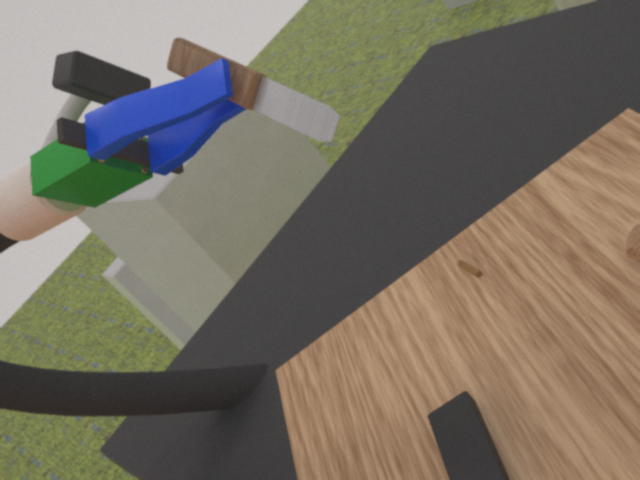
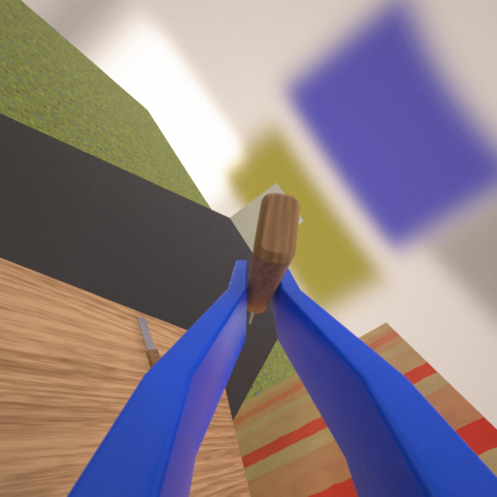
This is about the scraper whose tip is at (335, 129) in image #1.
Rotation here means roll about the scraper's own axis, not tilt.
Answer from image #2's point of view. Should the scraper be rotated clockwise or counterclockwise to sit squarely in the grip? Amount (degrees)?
Counterclockwise, 9°

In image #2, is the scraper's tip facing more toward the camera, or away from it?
Away

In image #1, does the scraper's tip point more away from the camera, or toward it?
Toward
